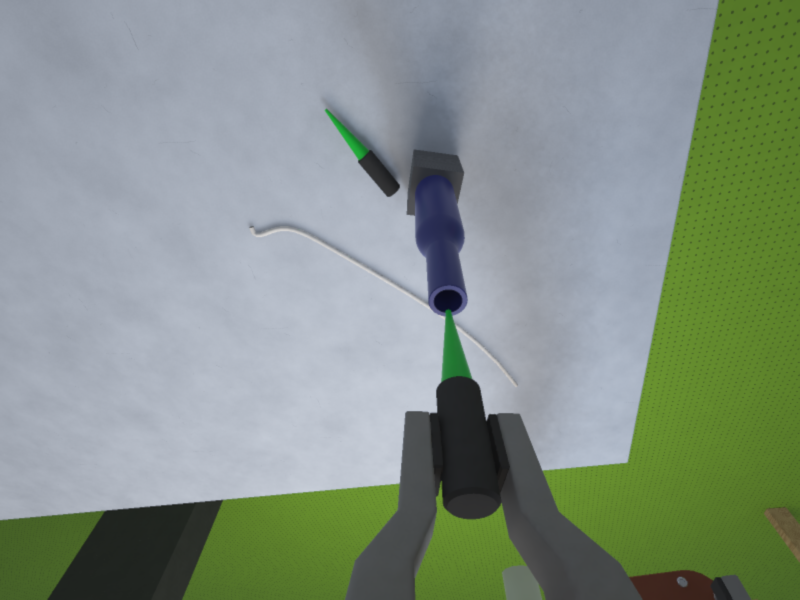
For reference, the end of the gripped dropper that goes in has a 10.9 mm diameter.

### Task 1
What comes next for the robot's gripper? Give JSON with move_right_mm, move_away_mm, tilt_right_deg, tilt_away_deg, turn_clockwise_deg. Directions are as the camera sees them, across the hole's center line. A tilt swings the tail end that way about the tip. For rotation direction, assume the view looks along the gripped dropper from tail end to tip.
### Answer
{"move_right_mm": 0.4, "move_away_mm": 0.1, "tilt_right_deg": 0, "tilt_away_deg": 0, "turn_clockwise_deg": 0}
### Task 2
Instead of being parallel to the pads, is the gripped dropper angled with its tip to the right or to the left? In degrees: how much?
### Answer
right, 1.9°
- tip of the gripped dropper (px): [448, 311]
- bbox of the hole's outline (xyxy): [433, 289, 462, 312]
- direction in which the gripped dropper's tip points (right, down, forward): [0.03, -0.57, 0.82]
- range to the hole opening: 16.0 cm
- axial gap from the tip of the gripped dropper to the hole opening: 7.4 mm
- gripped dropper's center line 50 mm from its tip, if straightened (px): [460, 413]
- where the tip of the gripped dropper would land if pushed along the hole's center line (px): [447, 301]
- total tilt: 0.0°
